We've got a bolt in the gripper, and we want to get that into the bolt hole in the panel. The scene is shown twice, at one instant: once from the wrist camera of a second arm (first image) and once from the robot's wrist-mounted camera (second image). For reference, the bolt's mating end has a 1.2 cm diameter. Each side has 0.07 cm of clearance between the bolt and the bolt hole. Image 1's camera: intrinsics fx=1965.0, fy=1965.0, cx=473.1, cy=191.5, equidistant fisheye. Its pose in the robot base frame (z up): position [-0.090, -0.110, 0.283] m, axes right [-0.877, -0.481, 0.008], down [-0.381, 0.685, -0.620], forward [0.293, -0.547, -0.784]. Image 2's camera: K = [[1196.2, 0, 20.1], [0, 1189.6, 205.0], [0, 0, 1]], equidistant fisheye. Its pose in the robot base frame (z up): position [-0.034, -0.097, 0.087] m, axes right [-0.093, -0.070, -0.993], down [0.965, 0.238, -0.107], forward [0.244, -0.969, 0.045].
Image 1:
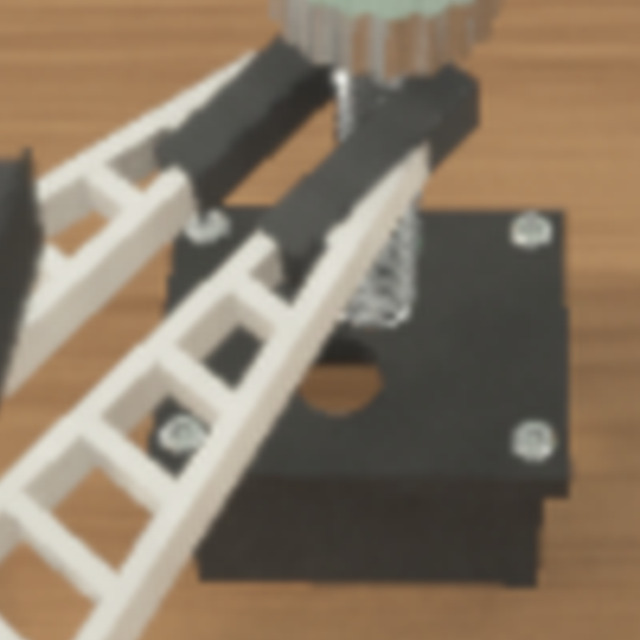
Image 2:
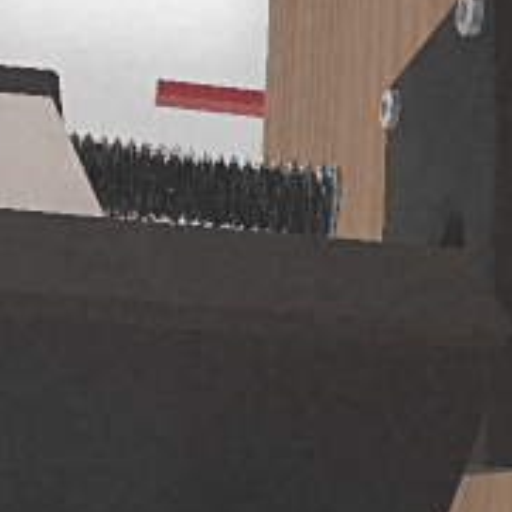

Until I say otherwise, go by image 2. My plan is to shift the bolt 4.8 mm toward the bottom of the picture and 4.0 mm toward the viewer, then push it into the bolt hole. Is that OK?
Not yet. Swing the bolt's tail end 7 degrees toward the viewer, pivoting on its tip. Then make that move, and slide it straight in.
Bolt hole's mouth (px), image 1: [337, 368]
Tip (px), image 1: [373, 299]
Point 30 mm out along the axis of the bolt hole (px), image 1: [327, 247]
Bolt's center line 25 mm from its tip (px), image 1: [377, 176]
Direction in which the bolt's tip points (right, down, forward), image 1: [-0.06, 0.70, 0.71]
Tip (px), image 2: [334, 209]
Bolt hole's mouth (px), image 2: [442, 258]
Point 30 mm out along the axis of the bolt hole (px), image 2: [213, 234]
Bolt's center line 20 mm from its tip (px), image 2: [182, 189]
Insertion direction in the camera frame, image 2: [0.99, 0.11, -0.05]
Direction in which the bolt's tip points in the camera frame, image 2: [0.98, 0.13, -0.16]
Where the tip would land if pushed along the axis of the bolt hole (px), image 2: [437, 220]
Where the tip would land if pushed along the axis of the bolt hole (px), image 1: [376, 353]
